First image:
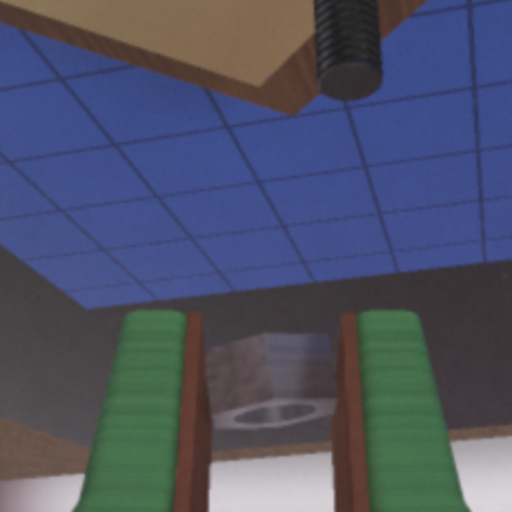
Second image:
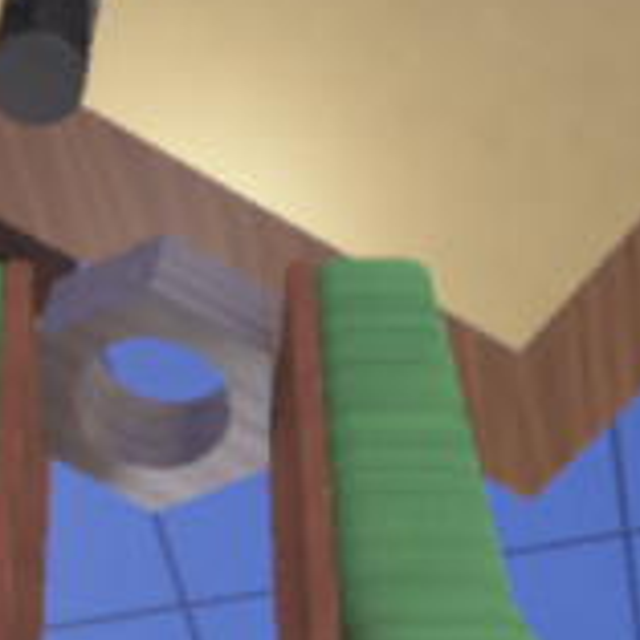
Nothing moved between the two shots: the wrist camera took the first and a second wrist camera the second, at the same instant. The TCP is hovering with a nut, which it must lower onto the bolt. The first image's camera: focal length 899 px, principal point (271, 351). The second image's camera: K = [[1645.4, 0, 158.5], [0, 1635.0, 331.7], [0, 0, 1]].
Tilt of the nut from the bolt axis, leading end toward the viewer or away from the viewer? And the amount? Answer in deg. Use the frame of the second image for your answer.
away, 1 deg

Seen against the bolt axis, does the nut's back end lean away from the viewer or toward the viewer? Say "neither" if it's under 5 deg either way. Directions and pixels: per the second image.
neither

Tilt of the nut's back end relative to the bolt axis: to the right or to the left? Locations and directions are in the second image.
left
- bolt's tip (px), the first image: (350, 84)
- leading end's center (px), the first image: (266, 351)
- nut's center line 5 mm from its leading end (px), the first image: (272, 397)
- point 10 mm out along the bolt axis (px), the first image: (355, 160)
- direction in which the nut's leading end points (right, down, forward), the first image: [-0.13, -0.96, 0.26]
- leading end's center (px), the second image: (167, 340)
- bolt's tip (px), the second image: (34, 81)
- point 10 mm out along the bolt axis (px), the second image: (21, 142)
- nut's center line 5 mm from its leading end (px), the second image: (156, 387)
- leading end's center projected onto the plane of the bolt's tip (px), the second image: (177, 95)
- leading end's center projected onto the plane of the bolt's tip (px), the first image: (259, 81)
